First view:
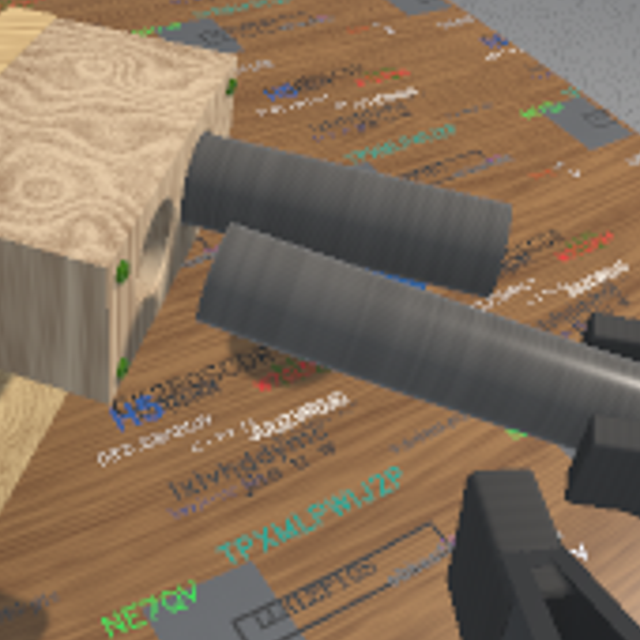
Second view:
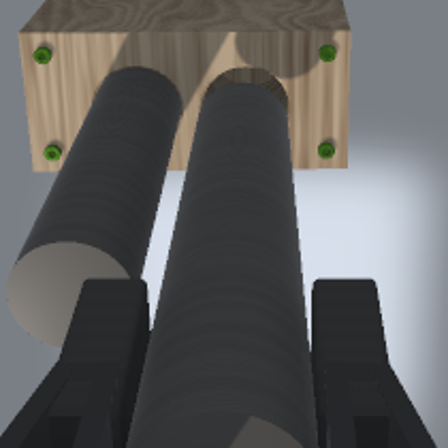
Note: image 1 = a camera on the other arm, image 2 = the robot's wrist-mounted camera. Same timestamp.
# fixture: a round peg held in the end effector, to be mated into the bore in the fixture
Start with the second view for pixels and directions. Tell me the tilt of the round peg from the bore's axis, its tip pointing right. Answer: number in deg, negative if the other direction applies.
0
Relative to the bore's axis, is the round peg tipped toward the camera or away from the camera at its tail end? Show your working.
Tip at (242, 126)
50 mm back along its center line: (236, 233)
If it were straight, that would be at (232, 263)
The difference has a component of 28.5 px toward the camera
At about 5.02 px/mm, that's 28.5 / 5.02 = 5.7 mm
Its tail end leans asin(5.7 / 50) = 7° that way, so its tip points away from the camera
Answer: toward
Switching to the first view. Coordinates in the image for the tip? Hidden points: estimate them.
(214, 272)
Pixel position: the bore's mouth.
(155, 252)
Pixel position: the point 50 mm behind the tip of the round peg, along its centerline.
(449, 354)
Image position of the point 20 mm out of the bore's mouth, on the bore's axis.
(250, 277)
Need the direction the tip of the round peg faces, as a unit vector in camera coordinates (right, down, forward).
[-0.94, -0.32, 0.14]
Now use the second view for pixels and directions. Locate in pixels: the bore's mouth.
(245, 107)
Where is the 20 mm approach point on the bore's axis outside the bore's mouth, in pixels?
(243, 147)
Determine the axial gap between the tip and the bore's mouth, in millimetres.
12.5 mm
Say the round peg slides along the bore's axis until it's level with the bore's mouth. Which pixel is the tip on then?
(244, 102)
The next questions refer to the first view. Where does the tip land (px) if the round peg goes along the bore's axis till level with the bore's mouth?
(156, 256)
